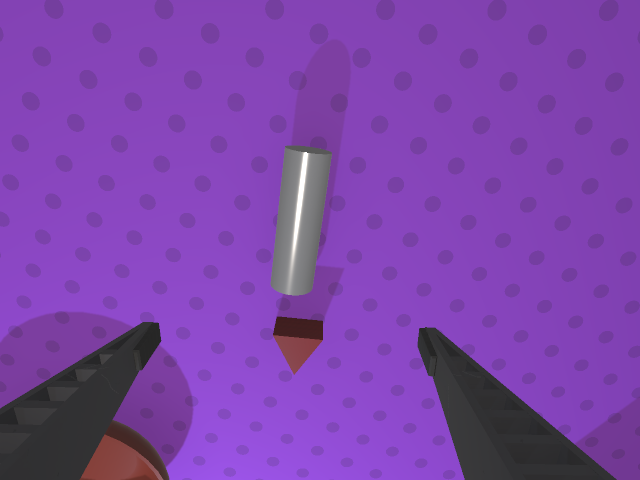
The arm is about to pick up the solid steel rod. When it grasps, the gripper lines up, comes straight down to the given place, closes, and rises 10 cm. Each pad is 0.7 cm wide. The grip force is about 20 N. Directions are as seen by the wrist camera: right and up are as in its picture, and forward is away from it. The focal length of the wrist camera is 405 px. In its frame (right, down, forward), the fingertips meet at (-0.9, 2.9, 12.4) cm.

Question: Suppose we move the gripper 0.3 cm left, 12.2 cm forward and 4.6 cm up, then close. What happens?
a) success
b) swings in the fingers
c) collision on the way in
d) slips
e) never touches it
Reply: a

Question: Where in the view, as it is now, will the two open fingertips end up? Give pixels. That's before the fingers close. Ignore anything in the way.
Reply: (234, 211) and (364, 213)
